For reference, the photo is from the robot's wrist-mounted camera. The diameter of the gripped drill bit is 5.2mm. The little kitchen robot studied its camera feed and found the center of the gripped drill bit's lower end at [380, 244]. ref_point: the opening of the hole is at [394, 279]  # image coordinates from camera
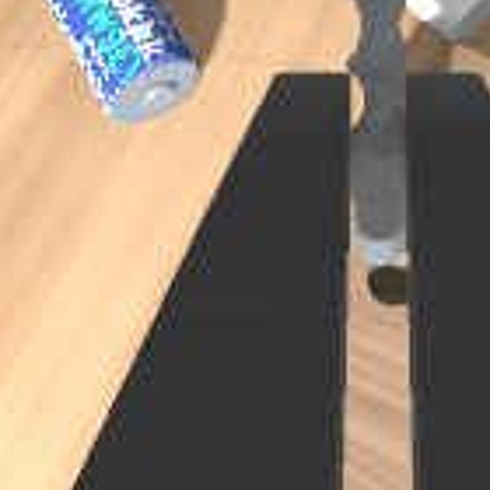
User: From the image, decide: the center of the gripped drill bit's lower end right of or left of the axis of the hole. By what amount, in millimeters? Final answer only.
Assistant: left, 1.6 mm
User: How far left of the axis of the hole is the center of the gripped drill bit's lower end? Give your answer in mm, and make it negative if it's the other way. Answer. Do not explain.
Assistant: 1.6
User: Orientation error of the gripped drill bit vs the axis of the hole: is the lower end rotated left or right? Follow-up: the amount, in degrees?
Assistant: 0 degrees
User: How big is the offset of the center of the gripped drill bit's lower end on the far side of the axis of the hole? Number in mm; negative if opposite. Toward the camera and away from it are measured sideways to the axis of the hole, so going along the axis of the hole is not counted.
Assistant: -2.4
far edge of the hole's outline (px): [394, 253]
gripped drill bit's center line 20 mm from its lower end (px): [378, 169]
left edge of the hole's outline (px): [366, 279]
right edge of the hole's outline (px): [421, 280]
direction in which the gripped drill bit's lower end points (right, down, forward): [0.01, 0.50, 0.86]
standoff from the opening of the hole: 18.0 mm
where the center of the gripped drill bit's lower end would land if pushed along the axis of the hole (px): [380, 299]
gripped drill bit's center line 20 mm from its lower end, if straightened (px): [380, 169]
